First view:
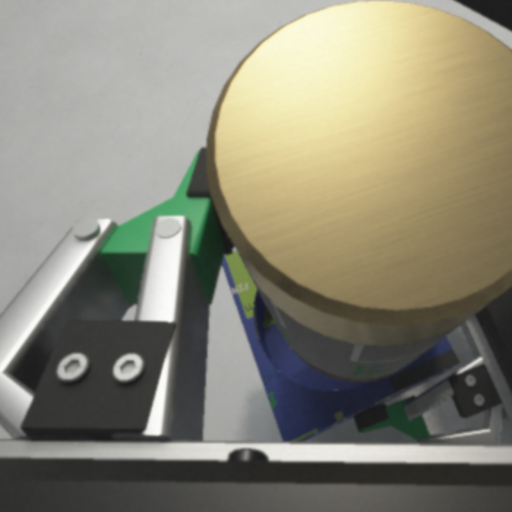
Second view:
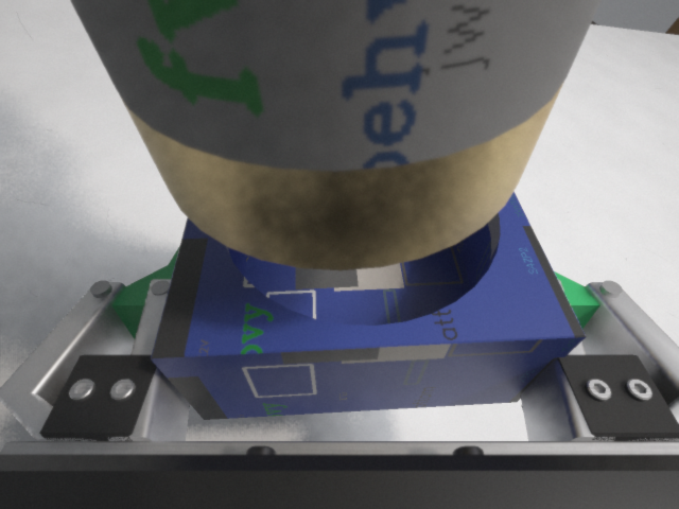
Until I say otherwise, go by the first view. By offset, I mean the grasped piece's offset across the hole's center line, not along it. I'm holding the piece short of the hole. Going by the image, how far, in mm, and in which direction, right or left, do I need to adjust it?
10.4 mm, left

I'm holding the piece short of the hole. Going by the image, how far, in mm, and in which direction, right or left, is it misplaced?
10.4 mm, right

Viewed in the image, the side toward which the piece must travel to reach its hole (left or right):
Left

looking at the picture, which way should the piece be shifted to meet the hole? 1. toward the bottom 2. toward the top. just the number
2

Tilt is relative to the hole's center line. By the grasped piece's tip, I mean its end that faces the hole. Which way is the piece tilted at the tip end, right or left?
Left
